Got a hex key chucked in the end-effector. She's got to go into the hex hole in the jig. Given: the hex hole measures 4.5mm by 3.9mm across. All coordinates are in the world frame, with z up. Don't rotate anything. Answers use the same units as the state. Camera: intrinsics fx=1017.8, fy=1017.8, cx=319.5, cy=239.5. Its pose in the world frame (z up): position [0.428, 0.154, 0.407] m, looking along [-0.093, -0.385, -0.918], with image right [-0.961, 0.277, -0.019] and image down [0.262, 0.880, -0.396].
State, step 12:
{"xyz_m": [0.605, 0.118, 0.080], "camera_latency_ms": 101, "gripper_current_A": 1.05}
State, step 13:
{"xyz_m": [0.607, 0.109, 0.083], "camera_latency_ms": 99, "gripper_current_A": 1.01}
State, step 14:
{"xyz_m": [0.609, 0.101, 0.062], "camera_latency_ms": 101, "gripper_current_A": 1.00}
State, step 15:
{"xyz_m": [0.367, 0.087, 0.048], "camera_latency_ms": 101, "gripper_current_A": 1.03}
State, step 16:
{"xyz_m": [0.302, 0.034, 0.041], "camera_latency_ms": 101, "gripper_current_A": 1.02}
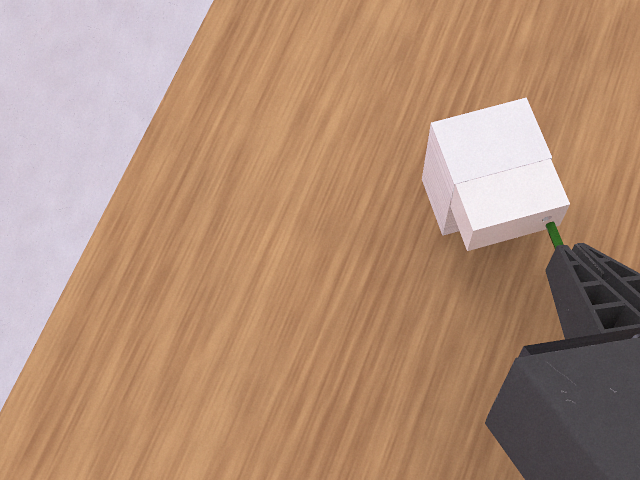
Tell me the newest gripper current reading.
1.02 A
